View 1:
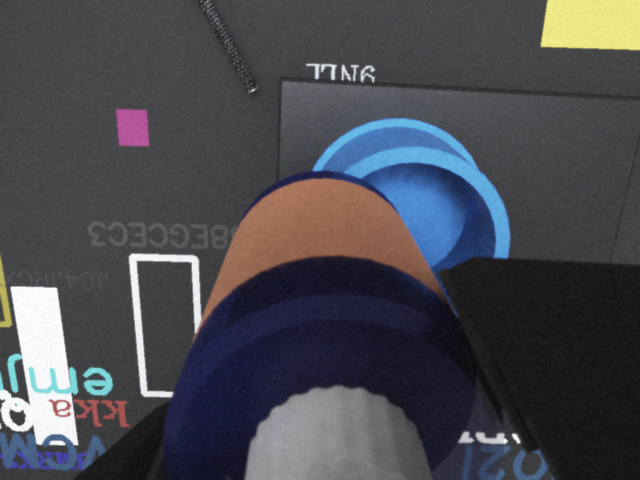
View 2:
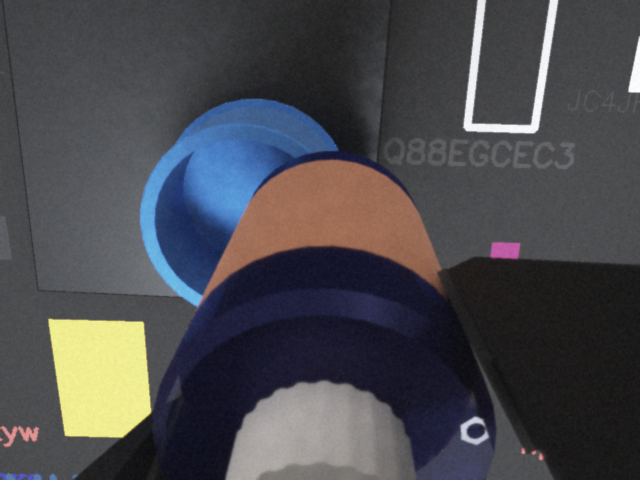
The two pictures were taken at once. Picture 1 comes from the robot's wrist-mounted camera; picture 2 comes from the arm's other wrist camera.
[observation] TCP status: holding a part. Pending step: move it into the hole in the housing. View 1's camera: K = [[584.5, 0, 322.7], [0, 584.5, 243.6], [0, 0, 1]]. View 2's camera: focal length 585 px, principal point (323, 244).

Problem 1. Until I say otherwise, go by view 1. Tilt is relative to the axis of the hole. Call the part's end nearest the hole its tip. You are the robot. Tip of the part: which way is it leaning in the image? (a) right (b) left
b
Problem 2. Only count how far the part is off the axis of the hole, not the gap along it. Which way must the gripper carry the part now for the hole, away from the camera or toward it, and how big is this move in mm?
Away from the camera, 4.4 mm.
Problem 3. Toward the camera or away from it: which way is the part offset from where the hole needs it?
Toward
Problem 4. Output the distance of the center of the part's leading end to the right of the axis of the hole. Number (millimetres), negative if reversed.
-19.8
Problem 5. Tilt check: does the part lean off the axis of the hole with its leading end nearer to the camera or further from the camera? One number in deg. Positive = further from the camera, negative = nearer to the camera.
1
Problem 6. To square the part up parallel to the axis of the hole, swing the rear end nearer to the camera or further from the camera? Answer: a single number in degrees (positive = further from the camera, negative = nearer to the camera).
1
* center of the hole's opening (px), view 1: (408, 248)
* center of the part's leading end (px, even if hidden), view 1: (321, 254)
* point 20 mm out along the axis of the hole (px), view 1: (422, 282)
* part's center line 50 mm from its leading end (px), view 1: (329, 371)
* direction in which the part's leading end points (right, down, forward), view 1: [-0.03, -0.32, 0.95]
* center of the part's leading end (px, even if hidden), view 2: (331, 236)
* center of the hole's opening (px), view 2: (243, 227)
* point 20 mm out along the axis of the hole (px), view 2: (229, 259)
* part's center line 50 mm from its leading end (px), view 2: (326, 359)
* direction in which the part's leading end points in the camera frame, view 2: [0.03, -0.36, 0.93]
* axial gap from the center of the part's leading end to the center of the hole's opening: 5.1 mm
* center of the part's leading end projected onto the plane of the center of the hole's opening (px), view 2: (331, 228)
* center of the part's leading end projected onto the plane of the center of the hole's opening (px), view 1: (321, 247)
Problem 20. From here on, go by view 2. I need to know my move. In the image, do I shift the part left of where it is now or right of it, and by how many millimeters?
Left of it, 20.0 mm
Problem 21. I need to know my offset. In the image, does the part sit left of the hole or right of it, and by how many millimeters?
Right of it, 20.0 mm
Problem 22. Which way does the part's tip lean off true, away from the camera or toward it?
Toward
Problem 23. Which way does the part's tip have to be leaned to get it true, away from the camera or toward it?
Away
